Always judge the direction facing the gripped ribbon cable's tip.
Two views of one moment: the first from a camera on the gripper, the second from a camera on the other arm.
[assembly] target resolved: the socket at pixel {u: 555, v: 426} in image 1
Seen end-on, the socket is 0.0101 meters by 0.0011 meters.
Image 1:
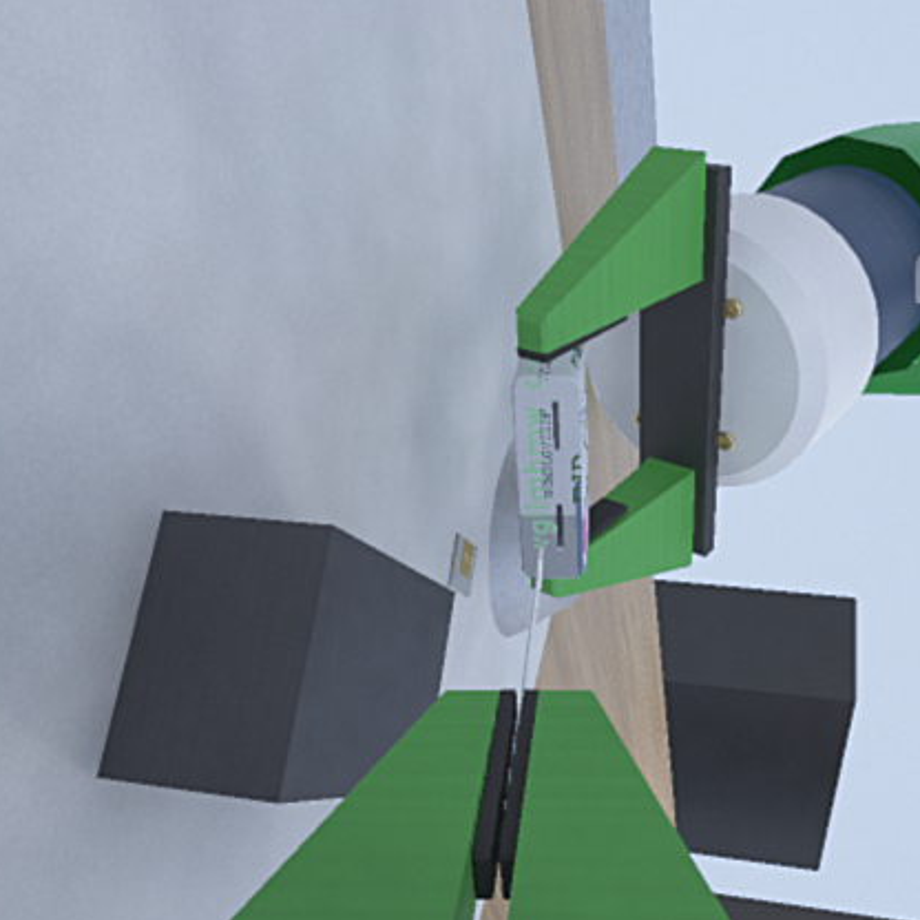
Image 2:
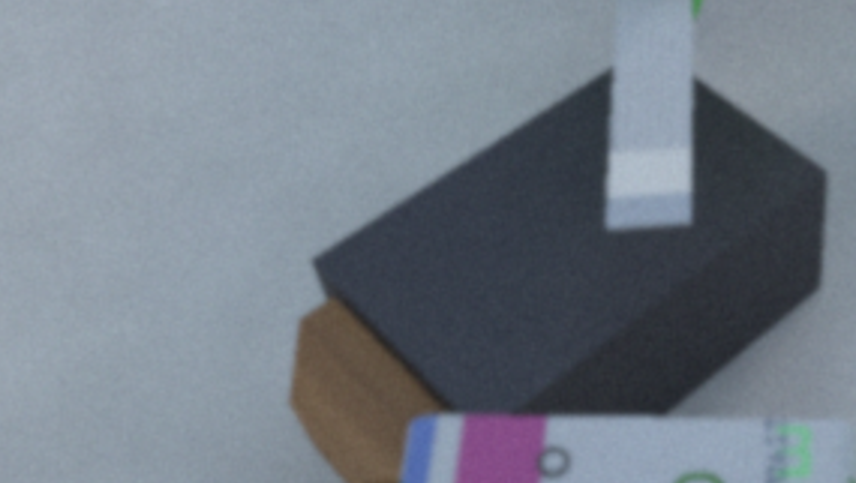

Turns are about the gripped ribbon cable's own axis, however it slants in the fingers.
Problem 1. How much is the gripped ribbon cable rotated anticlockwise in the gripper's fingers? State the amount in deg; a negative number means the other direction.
6

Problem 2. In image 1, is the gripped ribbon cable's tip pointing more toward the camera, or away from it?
Away

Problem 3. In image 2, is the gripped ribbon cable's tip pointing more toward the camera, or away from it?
Toward
